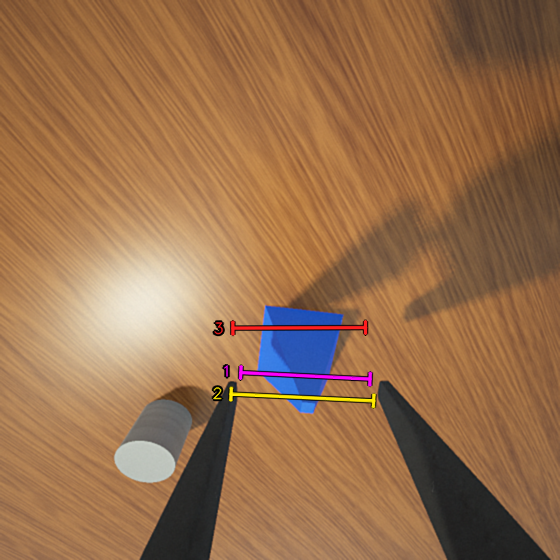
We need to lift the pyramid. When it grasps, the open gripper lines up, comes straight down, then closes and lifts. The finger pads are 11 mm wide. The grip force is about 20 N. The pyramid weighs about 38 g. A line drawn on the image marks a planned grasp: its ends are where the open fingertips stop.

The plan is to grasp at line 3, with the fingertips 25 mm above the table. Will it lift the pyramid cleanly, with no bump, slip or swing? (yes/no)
no
